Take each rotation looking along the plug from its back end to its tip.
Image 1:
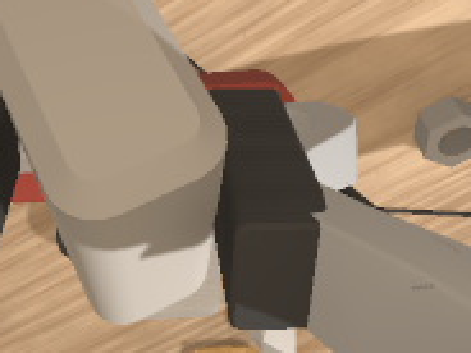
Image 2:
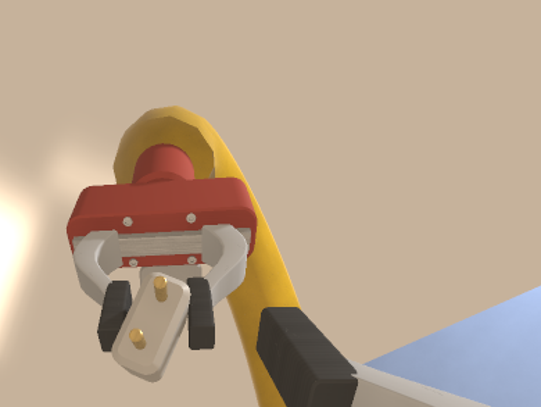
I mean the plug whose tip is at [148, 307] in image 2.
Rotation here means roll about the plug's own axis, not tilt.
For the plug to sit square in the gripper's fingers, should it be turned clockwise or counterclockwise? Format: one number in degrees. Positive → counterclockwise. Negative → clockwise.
-25
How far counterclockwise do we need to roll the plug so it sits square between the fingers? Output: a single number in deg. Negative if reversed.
-25
